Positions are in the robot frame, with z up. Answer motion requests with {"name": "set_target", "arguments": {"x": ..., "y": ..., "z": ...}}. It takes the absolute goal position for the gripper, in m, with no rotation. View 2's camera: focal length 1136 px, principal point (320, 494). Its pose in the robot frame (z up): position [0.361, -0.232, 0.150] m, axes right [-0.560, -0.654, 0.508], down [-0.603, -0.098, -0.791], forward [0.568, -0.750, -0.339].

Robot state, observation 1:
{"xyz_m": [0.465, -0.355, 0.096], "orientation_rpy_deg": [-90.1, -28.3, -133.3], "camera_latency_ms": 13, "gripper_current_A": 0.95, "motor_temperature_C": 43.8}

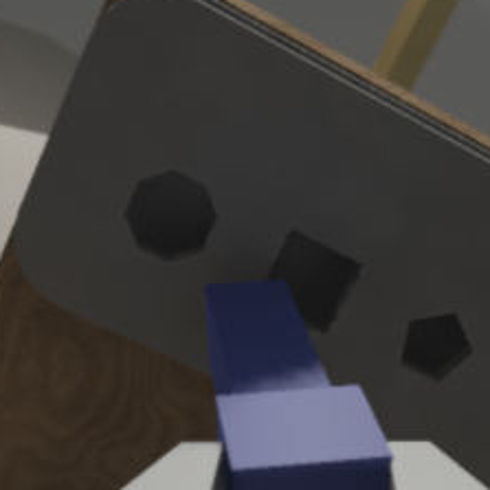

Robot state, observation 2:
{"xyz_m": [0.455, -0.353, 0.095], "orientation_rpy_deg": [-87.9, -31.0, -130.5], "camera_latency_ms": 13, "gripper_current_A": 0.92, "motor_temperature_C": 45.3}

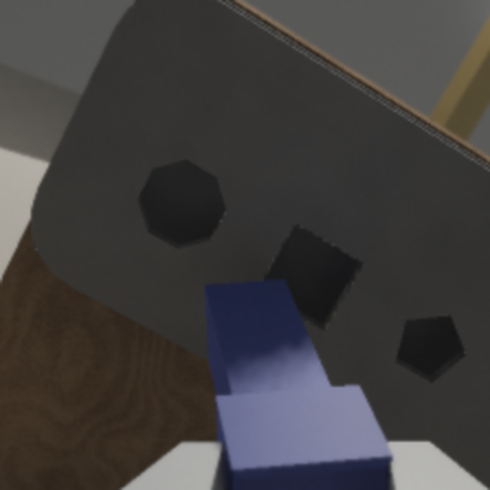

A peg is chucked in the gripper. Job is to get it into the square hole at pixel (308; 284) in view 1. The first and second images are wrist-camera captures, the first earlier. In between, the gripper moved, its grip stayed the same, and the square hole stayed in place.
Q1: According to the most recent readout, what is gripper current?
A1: 0.92 A

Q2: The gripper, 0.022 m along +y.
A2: {"name": "set_target", "arguments": {"x": 0.455, "y": -0.331, "z": 0.095}}

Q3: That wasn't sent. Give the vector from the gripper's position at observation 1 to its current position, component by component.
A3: [-0.010, 0.002, -0.001]
